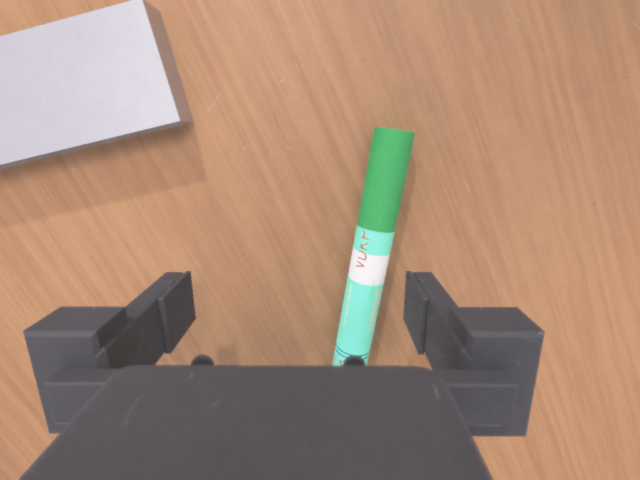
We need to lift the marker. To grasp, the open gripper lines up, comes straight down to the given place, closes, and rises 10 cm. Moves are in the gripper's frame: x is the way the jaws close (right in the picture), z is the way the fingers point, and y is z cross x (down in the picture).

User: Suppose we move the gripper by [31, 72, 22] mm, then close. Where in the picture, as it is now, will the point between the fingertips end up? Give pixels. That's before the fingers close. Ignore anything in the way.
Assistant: [366, 409]

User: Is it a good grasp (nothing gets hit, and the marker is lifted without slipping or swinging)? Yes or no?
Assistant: Yes
